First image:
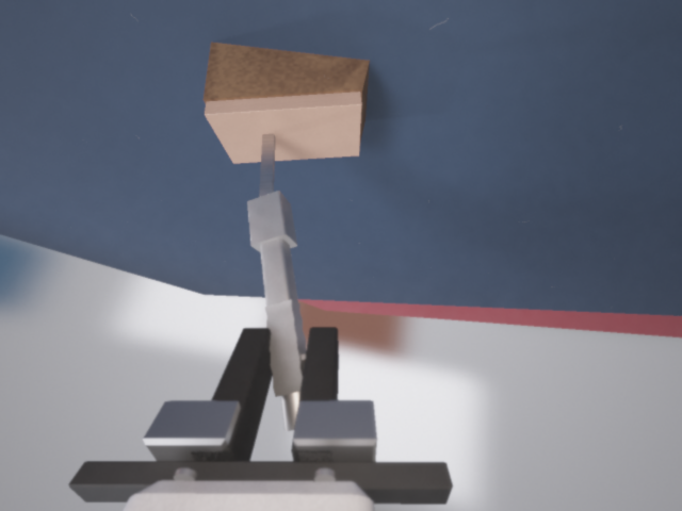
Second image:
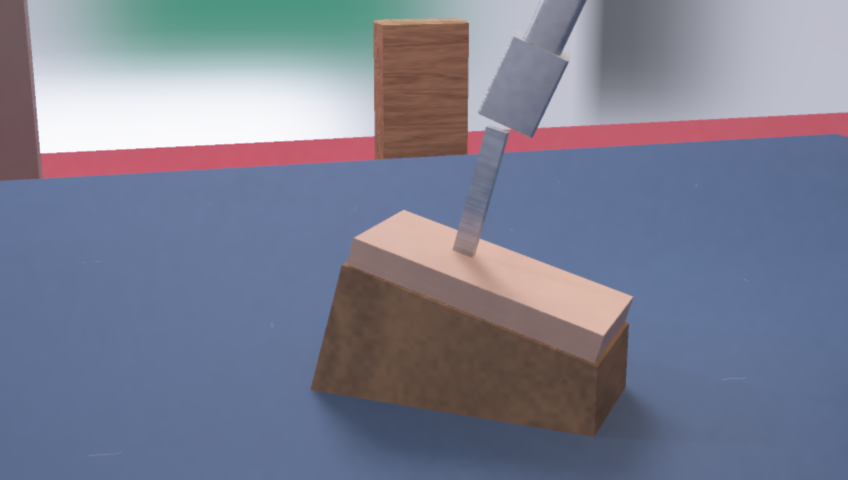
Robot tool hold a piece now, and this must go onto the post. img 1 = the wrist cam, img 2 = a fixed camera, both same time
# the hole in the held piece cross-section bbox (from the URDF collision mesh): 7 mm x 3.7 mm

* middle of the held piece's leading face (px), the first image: [269, 203]
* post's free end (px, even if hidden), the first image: [266, 198]
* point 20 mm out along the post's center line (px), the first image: [264, 234]
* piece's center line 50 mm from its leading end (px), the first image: [282, 298]
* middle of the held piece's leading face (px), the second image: [506, 121]
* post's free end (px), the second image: [497, 129]
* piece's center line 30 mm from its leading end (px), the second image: [551, 26]
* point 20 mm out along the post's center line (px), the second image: [516, 63]
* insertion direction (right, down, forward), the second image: [-0.24, 0.91, 0.35]
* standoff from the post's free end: 3.1 mm
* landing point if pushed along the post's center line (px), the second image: [504, 131]
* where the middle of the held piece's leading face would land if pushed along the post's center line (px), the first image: [269, 197]
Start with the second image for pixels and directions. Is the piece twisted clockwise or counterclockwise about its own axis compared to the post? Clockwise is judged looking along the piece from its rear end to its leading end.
counterclockwise
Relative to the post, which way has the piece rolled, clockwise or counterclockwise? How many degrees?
counterclockwise, 13 degrees
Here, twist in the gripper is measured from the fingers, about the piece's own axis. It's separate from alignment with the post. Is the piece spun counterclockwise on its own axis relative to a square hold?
yes
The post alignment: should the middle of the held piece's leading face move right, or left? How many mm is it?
left, 1.9 mm
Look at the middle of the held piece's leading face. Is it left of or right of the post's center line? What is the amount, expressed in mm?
right, 1.9 mm
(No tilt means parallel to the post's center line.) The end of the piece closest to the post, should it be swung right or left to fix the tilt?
It should be swung right.
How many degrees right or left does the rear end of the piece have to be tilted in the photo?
9° left.
